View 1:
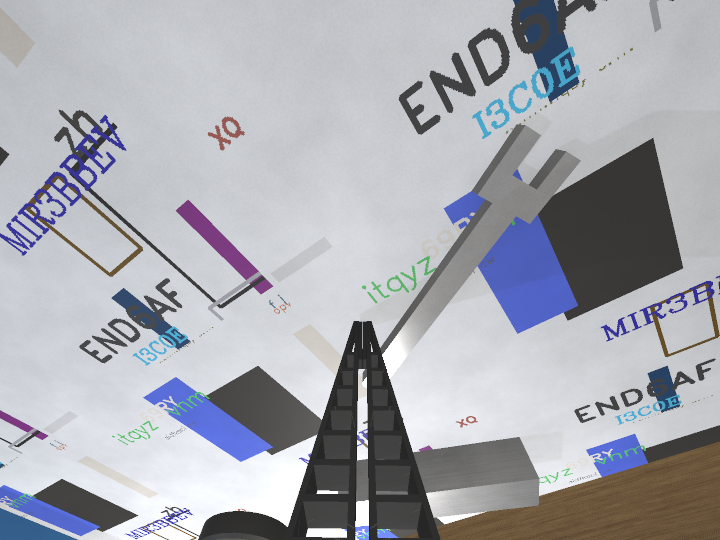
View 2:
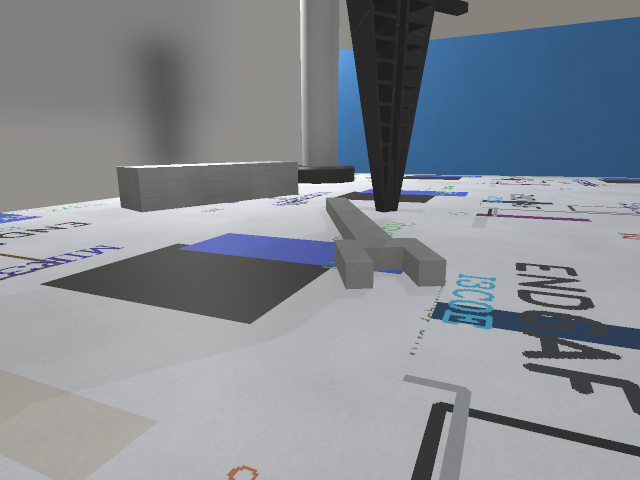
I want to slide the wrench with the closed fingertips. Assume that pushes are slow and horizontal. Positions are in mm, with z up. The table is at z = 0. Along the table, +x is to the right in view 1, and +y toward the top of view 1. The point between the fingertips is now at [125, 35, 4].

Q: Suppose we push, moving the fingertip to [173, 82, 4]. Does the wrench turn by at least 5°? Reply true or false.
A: false

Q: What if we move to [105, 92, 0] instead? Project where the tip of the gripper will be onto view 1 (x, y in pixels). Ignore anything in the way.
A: [323, 234]

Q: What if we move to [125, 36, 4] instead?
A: [362, 324]
